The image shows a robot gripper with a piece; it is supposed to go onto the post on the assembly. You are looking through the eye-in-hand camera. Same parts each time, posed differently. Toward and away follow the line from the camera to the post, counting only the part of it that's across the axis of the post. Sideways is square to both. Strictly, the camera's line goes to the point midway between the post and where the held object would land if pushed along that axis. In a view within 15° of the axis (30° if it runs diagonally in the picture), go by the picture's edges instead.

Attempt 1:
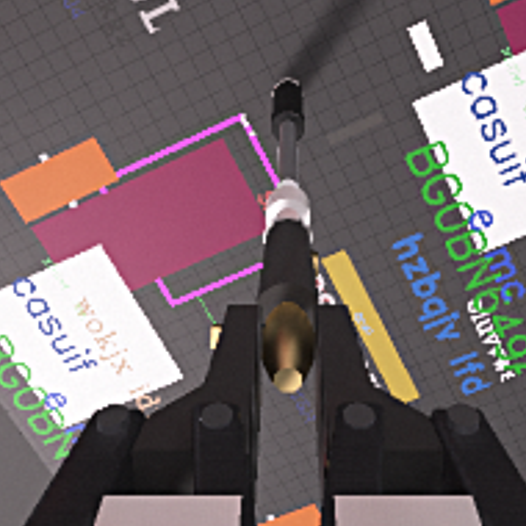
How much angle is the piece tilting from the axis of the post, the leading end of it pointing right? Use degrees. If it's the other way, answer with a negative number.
0
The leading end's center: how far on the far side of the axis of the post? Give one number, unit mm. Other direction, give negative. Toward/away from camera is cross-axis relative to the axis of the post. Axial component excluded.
0.0
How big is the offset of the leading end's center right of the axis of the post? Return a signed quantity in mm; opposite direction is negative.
0.0
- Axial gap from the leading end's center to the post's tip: 11.5 mm

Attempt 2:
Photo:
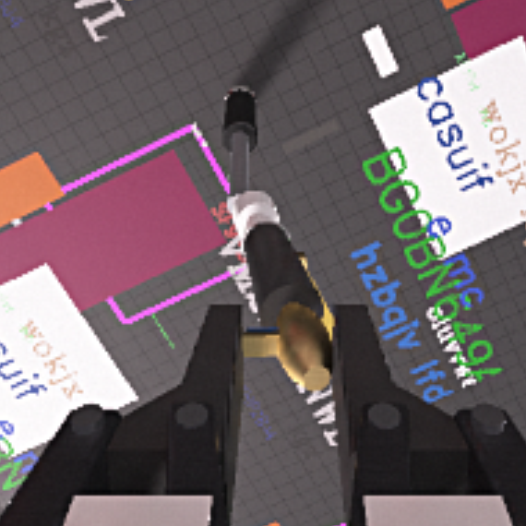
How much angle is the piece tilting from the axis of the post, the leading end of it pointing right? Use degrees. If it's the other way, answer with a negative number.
-8
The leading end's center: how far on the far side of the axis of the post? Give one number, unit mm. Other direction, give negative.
0.1
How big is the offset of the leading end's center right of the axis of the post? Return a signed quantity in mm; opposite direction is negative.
4.4
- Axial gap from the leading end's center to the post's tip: 2.9 mm

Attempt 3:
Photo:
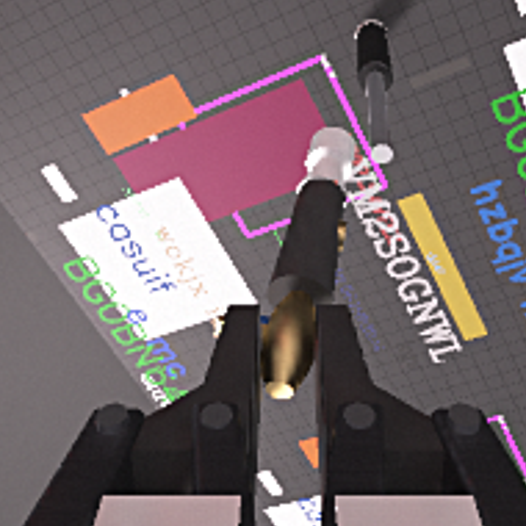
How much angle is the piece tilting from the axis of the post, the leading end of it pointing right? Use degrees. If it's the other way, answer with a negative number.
6
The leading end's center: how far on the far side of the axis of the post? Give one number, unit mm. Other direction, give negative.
-10.6
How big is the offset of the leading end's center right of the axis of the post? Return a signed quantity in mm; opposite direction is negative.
-13.9
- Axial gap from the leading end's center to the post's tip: 13.5 mm

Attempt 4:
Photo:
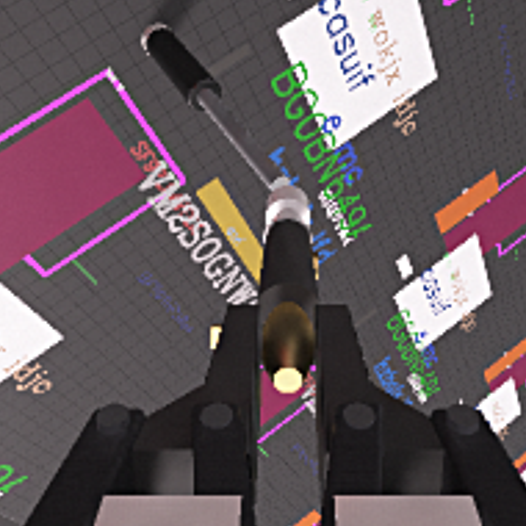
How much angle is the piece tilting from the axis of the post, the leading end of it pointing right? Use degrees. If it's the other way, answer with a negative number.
15
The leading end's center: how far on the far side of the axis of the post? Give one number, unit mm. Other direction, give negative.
-2.8
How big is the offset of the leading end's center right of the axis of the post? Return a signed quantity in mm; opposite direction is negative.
-2.0
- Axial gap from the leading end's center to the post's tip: 10.6 mm

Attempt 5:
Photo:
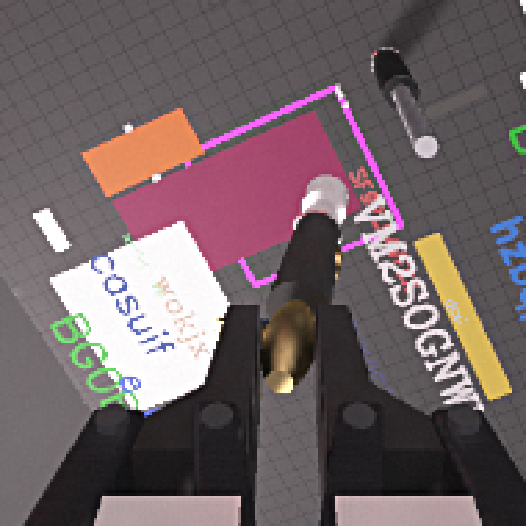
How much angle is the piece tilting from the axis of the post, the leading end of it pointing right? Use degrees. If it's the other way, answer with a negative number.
8
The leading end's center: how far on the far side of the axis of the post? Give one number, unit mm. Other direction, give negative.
7.7
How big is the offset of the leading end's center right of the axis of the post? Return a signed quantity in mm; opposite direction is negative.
-31.0
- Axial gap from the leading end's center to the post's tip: 1.0 mm
